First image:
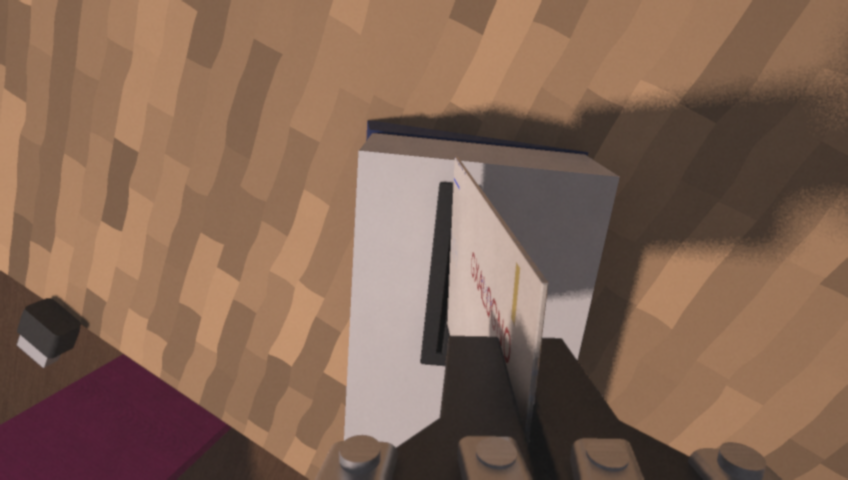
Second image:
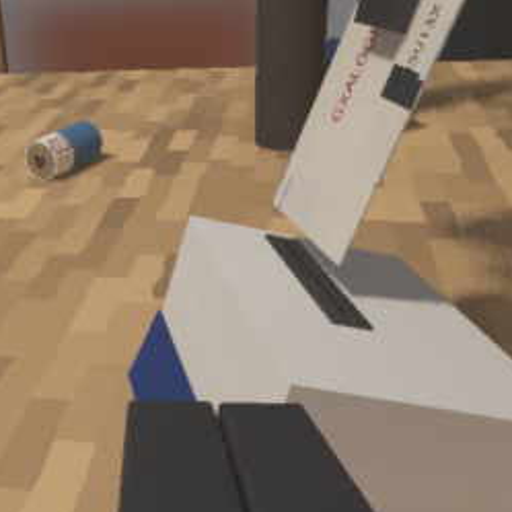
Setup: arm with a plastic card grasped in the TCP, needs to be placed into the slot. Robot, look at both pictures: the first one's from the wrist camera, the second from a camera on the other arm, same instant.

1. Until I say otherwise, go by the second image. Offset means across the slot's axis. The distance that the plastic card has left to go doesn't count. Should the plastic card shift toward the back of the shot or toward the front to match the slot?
Toward the front

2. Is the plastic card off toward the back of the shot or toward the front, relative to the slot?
Toward the back

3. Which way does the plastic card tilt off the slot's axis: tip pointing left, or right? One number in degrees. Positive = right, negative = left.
-4

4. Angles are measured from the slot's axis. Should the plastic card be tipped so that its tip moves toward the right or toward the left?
Its tip should move toward the right.

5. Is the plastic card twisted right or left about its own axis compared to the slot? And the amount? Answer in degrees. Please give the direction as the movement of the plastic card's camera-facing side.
right, 4°

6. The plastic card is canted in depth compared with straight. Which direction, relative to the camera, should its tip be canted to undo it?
Away from the camera

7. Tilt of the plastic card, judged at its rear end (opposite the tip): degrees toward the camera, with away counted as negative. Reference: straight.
-2°

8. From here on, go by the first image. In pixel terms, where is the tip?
(452, 245)

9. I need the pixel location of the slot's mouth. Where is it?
(448, 281)

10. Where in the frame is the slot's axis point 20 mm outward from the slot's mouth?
(450, 309)

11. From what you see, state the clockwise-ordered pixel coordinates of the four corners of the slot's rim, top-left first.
(454, 202), (460, 203), (442, 352), (437, 351)

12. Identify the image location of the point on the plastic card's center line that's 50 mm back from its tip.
(481, 327)

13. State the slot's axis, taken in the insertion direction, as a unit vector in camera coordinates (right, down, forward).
[0.00, -0.35, 0.94]

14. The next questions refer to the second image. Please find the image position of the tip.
(303, 232)

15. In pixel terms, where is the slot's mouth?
(313, 275)

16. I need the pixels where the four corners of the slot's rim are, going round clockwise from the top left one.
(284, 242), (289, 243), (349, 314), (343, 313)

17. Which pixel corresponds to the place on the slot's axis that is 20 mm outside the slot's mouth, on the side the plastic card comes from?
(335, 216)

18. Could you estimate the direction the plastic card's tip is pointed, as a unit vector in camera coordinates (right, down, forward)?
[-0.32, 0.89, 0.33]

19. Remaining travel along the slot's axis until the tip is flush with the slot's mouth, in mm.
8.2 mm

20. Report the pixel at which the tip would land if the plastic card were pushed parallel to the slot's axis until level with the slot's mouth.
(295, 254)

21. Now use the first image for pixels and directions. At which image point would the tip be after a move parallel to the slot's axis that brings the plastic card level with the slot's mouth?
(451, 236)

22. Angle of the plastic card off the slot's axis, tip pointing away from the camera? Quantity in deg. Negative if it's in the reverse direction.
-1

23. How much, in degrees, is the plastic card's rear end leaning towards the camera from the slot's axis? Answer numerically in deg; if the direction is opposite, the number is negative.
-1
